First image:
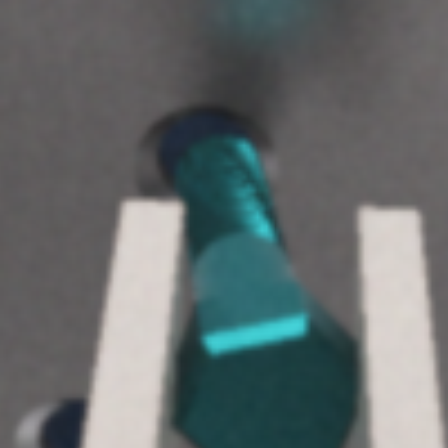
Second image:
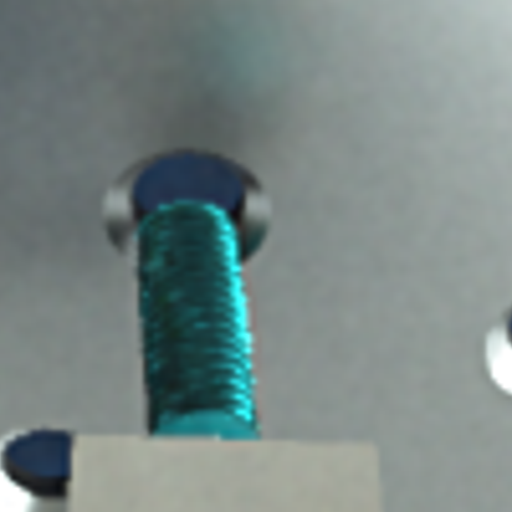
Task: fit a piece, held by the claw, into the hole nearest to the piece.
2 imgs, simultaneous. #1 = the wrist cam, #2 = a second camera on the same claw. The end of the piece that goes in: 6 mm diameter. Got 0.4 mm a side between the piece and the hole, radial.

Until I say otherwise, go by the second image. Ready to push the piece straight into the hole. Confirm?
No. Swing the piece's back end 5 deg left and 7 deg toward the camera, pivoting on its tip. Shift the piece 1 mm toward the camera. Then guide it straight in.
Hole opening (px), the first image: [206, 170]
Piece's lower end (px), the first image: [219, 174]
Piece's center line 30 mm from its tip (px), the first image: [270, 402]
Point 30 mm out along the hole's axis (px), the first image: [182, 434]
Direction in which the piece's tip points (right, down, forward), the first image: [-0.14, -0.25, 0.96]
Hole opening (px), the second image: [186, 216]
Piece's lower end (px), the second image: [185, 235]
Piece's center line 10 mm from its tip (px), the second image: [197, 368]
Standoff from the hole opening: 1 mm
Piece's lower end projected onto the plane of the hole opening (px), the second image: [185, 229]
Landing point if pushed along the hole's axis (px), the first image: [220, 171]
